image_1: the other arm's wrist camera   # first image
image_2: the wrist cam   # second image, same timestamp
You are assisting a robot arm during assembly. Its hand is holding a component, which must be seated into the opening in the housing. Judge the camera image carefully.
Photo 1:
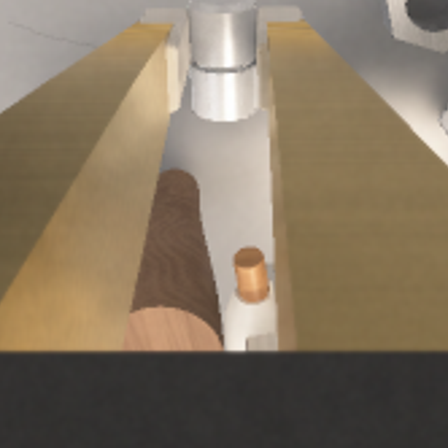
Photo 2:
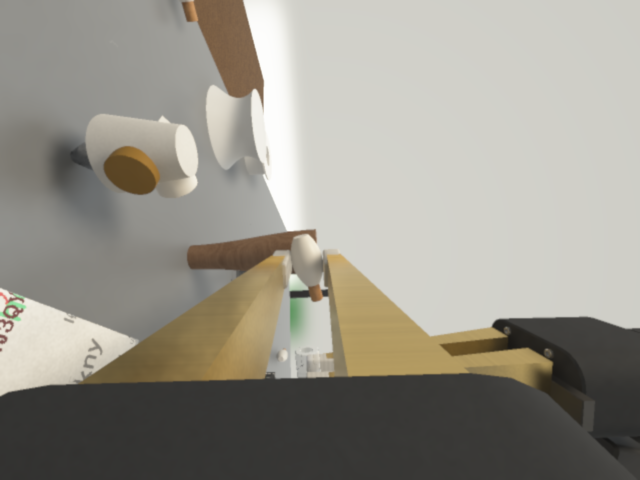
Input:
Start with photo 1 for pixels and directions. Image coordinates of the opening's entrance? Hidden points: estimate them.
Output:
(224, 108)
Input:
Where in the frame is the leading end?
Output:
(248, 257)
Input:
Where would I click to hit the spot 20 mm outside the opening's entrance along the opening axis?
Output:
(227, 194)
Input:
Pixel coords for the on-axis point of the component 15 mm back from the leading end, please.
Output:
(257, 309)
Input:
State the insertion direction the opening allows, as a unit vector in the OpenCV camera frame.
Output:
[-0.02, -0.95, -0.30]
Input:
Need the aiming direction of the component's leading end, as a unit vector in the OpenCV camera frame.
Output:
[-0.15, -0.88, -0.45]
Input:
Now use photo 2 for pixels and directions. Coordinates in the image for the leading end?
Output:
(317, 299)
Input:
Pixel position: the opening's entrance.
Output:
(306, 350)
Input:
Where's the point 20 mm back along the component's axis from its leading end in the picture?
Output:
(308, 265)
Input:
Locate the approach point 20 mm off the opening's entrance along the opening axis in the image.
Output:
(303, 316)
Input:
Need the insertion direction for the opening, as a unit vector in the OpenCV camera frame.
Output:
[0.08, 0.99, 0.09]
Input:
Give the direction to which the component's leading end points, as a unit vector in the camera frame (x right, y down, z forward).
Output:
[0.23, 0.95, 0.21]
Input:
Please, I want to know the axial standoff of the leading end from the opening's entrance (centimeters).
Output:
3.0 cm
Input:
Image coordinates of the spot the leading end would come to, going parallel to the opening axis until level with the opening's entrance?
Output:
(321, 352)
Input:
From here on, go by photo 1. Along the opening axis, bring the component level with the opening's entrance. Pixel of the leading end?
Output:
(245, 125)
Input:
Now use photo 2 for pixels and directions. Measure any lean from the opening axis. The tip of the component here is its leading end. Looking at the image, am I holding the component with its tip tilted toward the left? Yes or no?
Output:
No
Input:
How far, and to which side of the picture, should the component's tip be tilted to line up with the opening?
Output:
9.6° to the left
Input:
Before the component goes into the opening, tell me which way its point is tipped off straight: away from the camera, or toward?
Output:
Away
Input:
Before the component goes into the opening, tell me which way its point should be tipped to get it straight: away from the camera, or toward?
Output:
Toward
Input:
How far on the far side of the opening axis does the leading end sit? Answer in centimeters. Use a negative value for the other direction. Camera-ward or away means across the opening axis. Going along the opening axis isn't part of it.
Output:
-0.5
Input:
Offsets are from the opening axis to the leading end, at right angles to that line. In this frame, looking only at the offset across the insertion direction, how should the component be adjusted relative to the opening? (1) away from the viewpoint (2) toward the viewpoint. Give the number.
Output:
1
